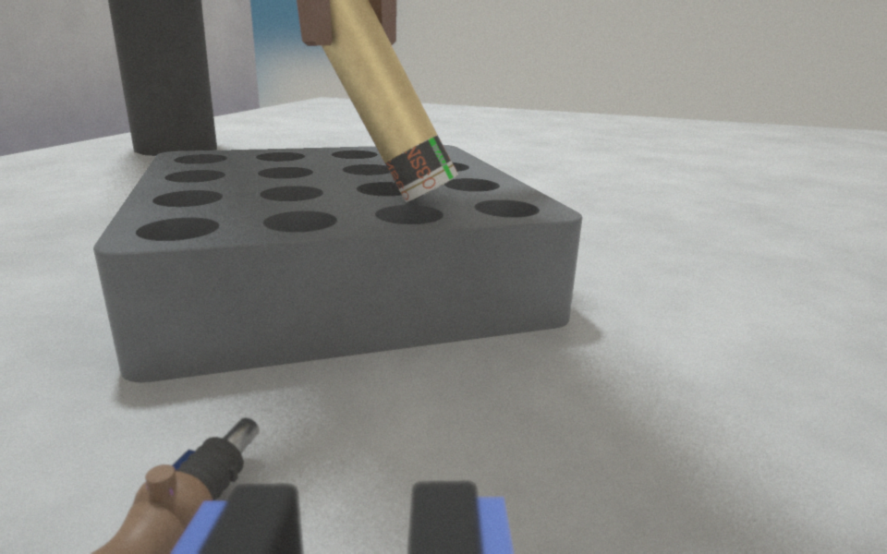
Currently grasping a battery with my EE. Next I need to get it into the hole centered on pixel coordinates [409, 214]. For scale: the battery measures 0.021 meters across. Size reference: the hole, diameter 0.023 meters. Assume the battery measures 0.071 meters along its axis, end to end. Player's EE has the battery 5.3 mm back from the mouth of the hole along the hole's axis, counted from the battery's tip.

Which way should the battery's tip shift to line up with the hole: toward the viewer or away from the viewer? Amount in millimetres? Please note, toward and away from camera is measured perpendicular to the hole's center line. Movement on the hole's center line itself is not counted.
toward, 13.9 mm
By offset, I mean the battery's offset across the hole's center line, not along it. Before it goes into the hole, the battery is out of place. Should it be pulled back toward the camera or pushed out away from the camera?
Pulled back
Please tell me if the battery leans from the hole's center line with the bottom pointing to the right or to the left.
right
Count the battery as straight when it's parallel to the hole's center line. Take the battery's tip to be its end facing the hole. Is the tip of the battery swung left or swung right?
It's swung right.
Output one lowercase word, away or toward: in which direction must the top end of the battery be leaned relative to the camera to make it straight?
toward
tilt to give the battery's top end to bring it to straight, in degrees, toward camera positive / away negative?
+11°
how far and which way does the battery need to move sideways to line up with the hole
7.8 mm left
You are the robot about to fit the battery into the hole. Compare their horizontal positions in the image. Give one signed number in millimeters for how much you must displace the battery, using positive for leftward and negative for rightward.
+7.8 mm
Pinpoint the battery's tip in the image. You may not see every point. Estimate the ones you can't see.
(432, 189)
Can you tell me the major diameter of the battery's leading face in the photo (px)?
59 px
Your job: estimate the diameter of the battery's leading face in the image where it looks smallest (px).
3 px
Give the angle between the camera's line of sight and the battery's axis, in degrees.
87°
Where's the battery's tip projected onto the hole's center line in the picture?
(409, 198)
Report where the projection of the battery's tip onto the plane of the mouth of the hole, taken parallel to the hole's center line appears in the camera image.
(432, 203)
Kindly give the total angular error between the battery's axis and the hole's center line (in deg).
31°
